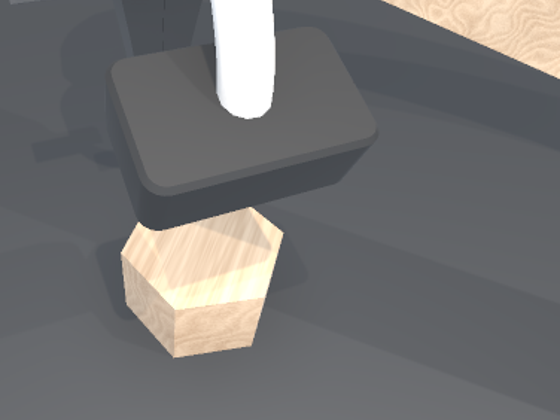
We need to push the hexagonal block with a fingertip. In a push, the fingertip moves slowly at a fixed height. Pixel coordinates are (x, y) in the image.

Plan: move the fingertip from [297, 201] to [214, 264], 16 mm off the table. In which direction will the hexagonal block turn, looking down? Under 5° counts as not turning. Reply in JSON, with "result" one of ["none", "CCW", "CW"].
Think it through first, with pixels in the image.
In the image, it goes mostly left.
The center of mass is at [201, 270]. Projected to the push's height, it's at [201, 276].
The push's line passes through the center of mass.
Pushing left, through the center of mass, slides it with almost no turn.
Answer: {"result": "none"}
